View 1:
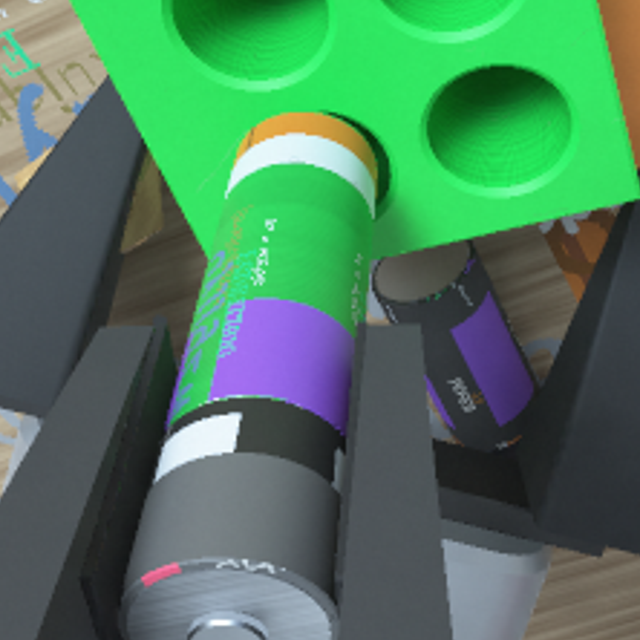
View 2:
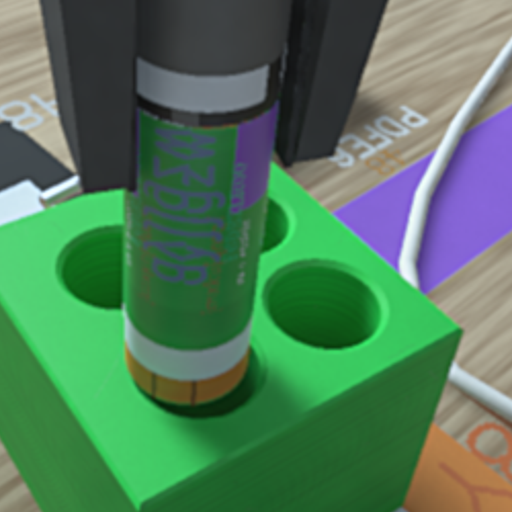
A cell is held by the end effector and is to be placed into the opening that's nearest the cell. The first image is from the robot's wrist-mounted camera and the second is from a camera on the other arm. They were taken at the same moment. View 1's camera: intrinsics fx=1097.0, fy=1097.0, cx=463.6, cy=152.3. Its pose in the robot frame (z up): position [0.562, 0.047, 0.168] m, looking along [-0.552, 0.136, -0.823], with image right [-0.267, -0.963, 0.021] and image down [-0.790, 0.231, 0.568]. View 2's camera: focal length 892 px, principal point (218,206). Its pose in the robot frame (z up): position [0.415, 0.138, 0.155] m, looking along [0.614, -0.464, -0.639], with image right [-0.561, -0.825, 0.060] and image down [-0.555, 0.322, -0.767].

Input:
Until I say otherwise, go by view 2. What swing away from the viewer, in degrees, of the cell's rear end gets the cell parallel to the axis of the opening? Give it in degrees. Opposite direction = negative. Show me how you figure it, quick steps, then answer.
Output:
Leading end at (186,356)
50 mm back along its center line: (202,67)
If it were straight, that would be at (202,67)
The difference has a component of 0.0 px away from the viewer
At about 4.57 px/mm, that's 0.0 / 4.57 = 0.0 mm
Its rear end leans asin(0.0 / 50) = 0° that way
Answer: 0
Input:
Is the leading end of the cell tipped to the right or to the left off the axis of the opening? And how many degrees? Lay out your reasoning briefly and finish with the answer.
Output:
Leading end at (186,356)
50 mm back along its center line: (202,67)
If it were straight, that would be at (202,67)
The difference has a component of 0.0 px to the right
At about 8.78 px/mm, that's 0.0 / 8.78 = 0.0 mm
Its rear end leans asin(0.0 / 50) = 0° that way
Answer: 0 deg
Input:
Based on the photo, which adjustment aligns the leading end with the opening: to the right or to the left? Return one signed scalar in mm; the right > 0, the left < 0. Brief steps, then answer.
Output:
Leading end at (186,356), opening at (198,363)
Gap along the axis ≈ 0.1 mm
Pushed straight in, it lands at (186,357)
Its miss has a component of 13.0 px to the left
Scale that way ≈ 6.69 px/mm
Offset = 13.0 / 6.69 = 1.9 mm
Answer: +1.9
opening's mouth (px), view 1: (319,176)
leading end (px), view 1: (307,167)
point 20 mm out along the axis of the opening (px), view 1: (304,277)
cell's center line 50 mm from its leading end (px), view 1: (254,480)
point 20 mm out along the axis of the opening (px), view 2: (205,265)
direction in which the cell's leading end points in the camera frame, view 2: [-0.06, 0.77, 0.64]
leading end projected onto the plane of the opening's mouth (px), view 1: (307,167)
